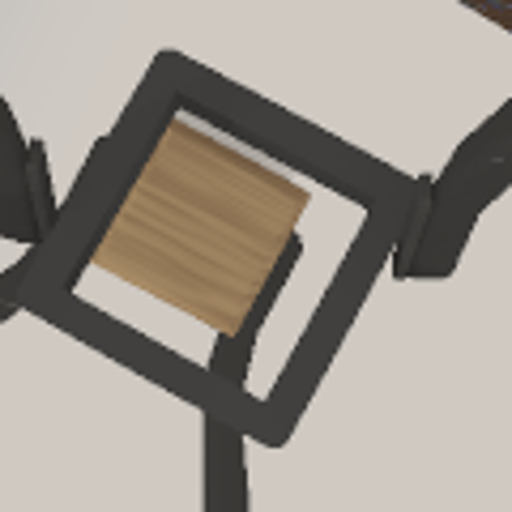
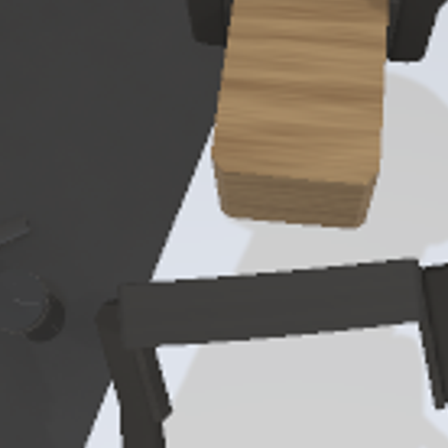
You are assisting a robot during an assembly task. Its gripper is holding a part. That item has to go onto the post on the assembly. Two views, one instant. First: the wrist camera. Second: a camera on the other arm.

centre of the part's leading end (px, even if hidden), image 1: [220, 252]
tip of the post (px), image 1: [201, 229]
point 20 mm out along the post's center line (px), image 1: [208, 248]
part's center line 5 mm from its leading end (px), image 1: [220, 247]
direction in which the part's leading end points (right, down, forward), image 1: [0.03, 0.18, 0.98]
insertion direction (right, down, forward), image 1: [-0.04, -0.10, 0.99]
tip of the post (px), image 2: [292, 202]
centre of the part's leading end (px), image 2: [267, 279]
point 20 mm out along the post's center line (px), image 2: [279, 332]
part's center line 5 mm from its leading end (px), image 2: [270, 313]
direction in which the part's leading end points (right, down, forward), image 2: [-0.09, -0.95, 0.31]
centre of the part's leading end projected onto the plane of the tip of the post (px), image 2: [275, 199]
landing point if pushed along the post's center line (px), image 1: [215, 240]
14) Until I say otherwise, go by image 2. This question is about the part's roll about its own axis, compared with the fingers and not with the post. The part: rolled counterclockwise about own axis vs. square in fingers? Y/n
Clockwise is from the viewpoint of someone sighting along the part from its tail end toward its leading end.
no
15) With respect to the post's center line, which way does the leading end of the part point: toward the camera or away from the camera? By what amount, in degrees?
12.2° toward
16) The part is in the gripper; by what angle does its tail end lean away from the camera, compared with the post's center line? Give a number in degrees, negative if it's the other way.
+12.2
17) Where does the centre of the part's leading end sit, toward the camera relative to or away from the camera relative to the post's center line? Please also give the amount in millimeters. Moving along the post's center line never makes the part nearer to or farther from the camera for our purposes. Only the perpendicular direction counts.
0.4 mm toward
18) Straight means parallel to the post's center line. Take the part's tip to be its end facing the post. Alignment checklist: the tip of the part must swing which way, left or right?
right
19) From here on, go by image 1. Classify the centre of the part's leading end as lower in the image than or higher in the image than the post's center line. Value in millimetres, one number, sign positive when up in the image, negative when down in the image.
-1.6
